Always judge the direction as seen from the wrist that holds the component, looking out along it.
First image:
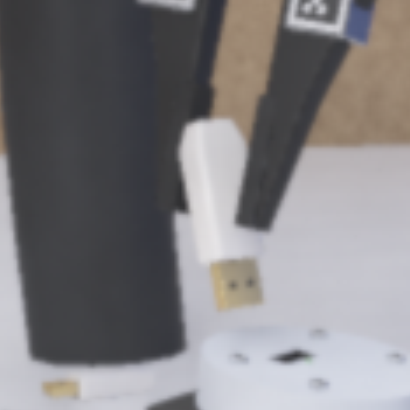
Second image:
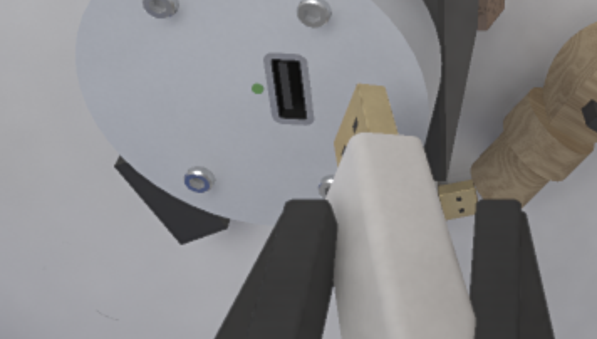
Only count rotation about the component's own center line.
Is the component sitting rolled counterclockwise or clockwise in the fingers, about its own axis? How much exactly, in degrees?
Clockwise, 25 deg

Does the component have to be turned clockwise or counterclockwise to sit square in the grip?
Counterclockwise
